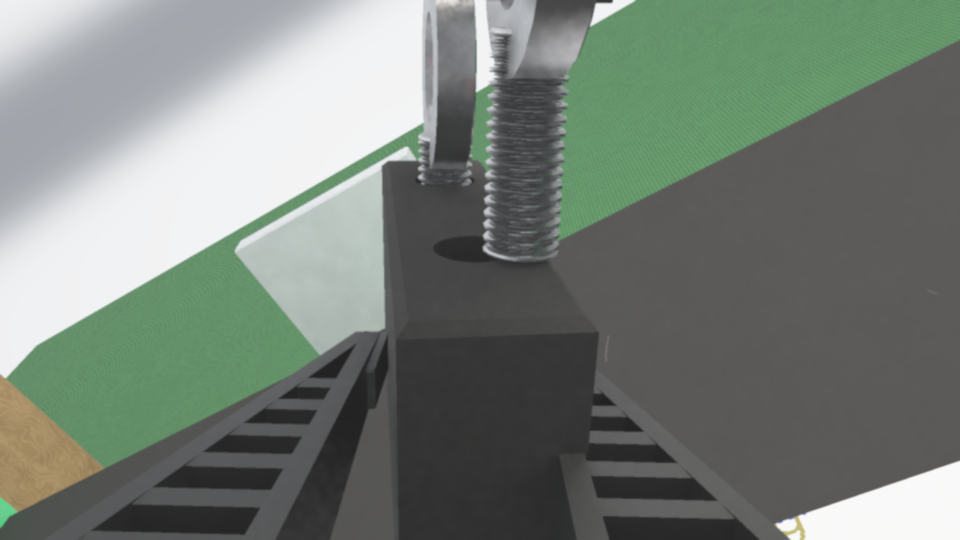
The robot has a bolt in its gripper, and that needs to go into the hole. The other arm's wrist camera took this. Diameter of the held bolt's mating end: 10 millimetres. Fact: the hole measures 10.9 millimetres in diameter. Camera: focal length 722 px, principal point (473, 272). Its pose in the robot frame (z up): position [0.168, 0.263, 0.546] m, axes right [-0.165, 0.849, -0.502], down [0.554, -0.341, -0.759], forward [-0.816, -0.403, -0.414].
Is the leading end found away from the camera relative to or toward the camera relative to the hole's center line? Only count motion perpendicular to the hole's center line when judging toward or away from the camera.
toward
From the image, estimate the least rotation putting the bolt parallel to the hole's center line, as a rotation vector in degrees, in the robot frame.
[0, 0, 0]
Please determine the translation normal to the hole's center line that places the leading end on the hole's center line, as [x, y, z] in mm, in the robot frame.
[-1.2, -5.6, 2.8]
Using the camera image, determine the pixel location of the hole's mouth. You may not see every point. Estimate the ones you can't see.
(474, 248)
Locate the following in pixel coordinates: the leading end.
(520, 252)
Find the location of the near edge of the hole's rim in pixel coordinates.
(472, 262)
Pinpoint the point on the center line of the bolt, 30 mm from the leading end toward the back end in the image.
(532, 4)
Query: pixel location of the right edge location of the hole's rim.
(515, 250)
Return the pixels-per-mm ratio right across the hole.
7.6
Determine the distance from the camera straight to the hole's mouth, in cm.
9.6 cm
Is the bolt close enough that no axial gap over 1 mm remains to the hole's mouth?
yes
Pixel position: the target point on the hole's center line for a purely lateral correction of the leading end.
(474, 245)
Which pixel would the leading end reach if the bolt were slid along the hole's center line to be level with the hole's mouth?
(520, 254)
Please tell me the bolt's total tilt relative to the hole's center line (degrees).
0°
